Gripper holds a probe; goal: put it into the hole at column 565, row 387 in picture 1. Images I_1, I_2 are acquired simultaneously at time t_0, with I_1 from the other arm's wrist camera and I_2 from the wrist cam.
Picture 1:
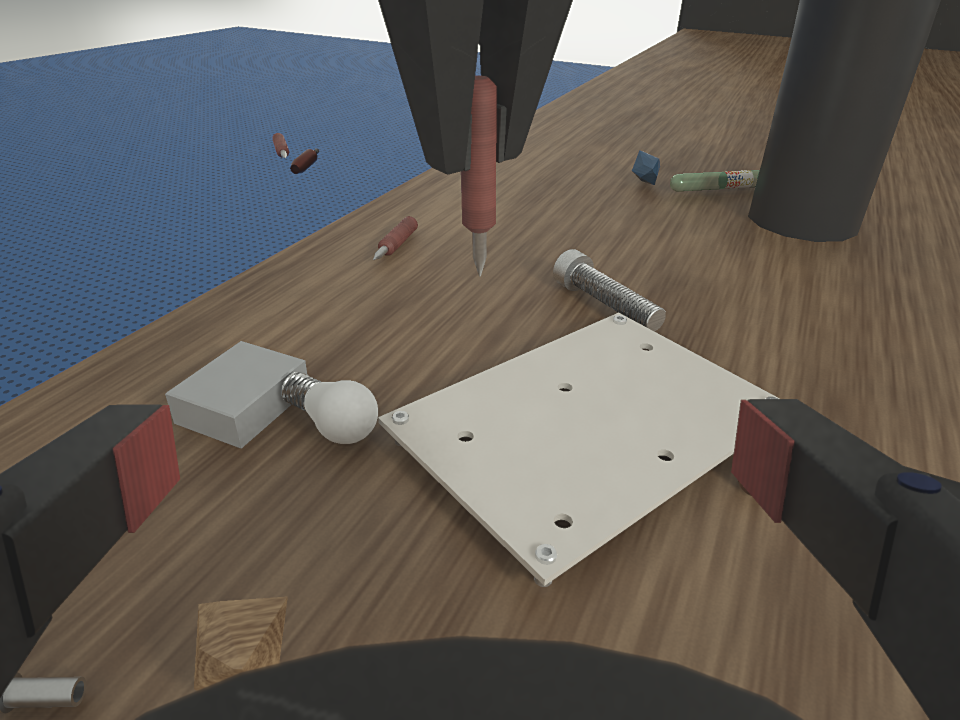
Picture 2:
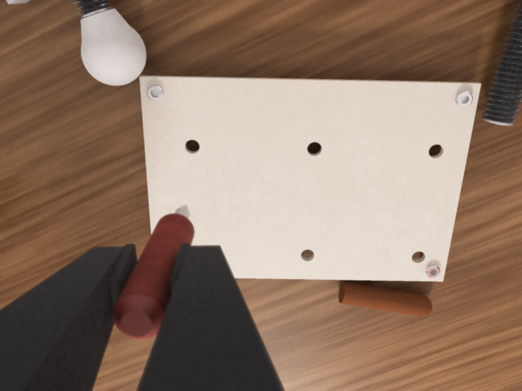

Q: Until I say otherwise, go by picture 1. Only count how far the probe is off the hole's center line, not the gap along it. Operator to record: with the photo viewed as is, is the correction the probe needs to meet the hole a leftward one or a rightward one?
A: Rightward
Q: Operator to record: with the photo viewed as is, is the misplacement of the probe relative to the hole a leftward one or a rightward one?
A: Leftward
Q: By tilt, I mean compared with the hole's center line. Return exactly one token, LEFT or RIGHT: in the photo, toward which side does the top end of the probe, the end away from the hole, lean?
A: LEFT
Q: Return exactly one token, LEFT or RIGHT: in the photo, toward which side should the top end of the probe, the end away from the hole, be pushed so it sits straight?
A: RIGHT
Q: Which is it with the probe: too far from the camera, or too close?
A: Too close to the camera, 27.3 mm.
